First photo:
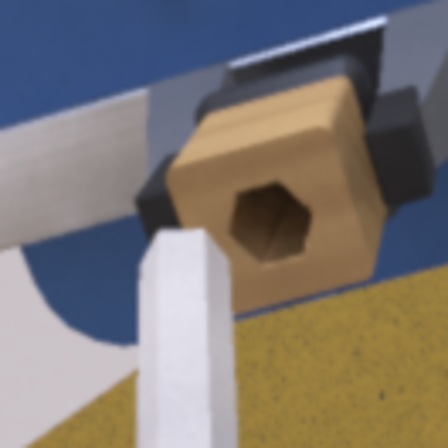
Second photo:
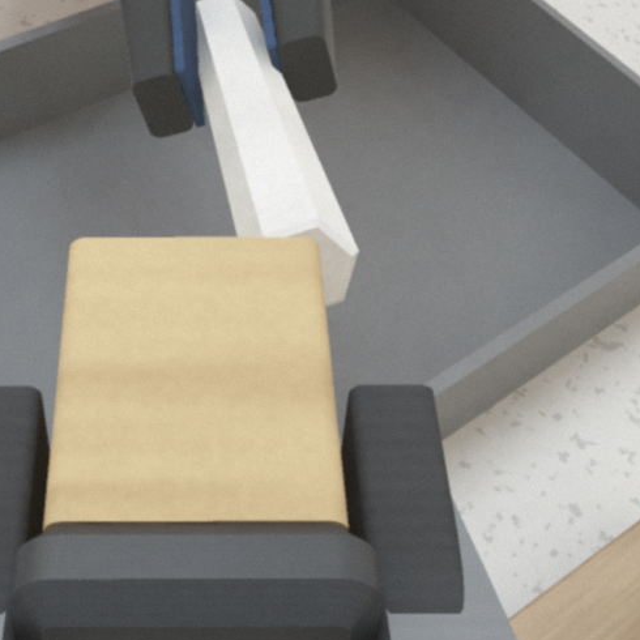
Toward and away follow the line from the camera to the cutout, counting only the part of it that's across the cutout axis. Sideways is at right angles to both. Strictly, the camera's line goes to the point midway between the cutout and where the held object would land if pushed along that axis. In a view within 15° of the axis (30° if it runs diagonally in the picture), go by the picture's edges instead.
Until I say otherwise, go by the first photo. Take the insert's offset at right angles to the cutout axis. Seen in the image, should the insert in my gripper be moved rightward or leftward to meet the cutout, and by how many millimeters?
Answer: Rightward, 6.4 mm

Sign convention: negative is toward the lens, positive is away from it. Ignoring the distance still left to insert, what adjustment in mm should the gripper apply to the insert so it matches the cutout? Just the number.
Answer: -6.3

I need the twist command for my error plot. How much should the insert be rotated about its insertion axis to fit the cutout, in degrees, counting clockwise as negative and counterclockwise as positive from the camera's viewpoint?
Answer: 17°

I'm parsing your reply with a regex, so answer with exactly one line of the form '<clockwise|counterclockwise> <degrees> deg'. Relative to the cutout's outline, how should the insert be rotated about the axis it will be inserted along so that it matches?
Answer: counterclockwise 17 deg

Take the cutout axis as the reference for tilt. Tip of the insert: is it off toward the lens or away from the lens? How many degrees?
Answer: Toward the lens, 11°

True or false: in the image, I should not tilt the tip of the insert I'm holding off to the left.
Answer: True

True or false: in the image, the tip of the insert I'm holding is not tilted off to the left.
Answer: False
